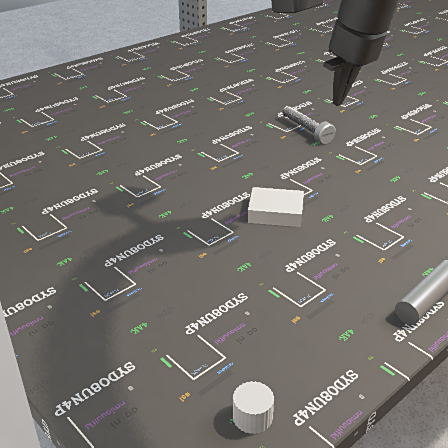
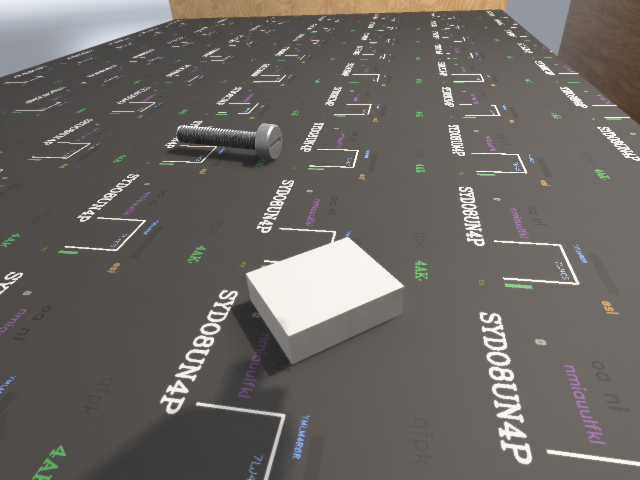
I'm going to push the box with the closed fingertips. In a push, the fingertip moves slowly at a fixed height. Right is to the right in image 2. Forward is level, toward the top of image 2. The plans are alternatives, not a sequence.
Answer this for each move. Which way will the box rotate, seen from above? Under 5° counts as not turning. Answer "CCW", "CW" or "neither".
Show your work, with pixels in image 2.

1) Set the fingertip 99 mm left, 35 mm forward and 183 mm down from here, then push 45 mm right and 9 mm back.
Center of mass: (323, 293)
Path: (292, 261) to (357, 267)
Looking along the push, its line passes 35 mm left of the center of mass.
Pushing on the left turns it clockwise.
Answer: CW

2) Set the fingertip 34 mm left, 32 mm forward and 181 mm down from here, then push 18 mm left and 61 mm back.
Center of mass: (323, 293)
Path: (385, 258) to (368, 321)
Looking along the push, its line passes 32 mm left of the center of mass.
Pushing on the left turns it clockwise.
Answer: CW

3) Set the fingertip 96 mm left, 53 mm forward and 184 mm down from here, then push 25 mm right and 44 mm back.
Center of mass: (323, 293)
Path: (298, 247) to (333, 285)
Looking along the push, its line passes 12 mm left of the center of mass.
Pushing on the left turns it clockwise.
Answer: CW

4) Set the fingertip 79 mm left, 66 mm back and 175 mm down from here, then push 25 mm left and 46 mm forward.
Center of mass: (323, 293)
Path: (320, 367) to (278, 307)
Looking along the push, its line passes 31 mm left of the center of mass.
Pushing on the left turns it clockwise.
Answer: CW

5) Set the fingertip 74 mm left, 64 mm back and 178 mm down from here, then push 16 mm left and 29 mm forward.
Center of mass: (323, 293)
Path: (329, 367) to (300, 328)
Looking along the push, its line passes 26 mm left of the center of mass.
Pushing on the left turns it clockwise.
Answer: CW

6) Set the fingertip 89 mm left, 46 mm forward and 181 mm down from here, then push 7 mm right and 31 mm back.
Center of mass: (323, 293)
Path: (306, 249) to (316, 276)
The line of the push goes through the center of mass.
That leaves almost no lever to turn it.
Answer: neither
